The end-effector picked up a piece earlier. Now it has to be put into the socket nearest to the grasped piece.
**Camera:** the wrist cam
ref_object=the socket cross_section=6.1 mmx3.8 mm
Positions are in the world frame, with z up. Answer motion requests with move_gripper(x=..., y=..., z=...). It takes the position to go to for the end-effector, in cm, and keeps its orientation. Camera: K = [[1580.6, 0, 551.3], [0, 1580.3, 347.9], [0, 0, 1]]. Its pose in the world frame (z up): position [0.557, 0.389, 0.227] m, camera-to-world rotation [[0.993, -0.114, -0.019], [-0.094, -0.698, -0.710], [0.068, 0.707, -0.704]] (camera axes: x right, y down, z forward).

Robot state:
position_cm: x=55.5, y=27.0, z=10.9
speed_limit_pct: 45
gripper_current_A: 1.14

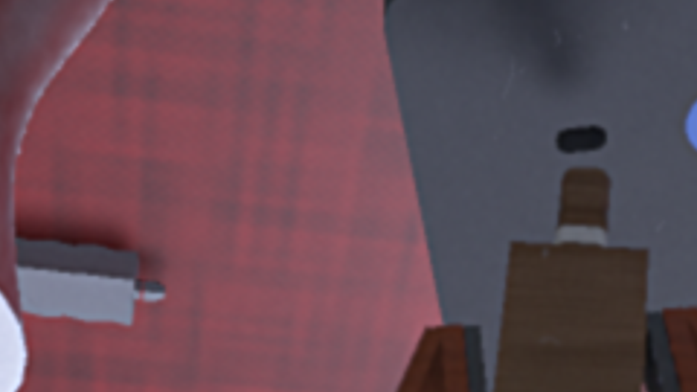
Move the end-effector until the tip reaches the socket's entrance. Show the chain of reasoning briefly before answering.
Now at x=55.5, y=27.0, z=10.9
Move by x=0.0, y=-0.1, z=-0.8
x: 55.5 + 0.0 = 55.5
y: 27.0 - 0.1 = 26.9
z: 10.9 - 0.8 = 10.1
Answer: move_gripper(x=55.5, y=26.9, z=10.1)
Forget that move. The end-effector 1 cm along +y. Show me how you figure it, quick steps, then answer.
Now at x=55.5, y=27.0, z=10.9
Move by x=0.0, y=1.0, z=0.0
x: 55.5 + 0.0 = 55.5
y: 27.0 + 1.0 = 28.0
z: 10.9 + 0.0 = 10.9
Answer: move_gripper(x=55.5, y=28.0, z=10.9)
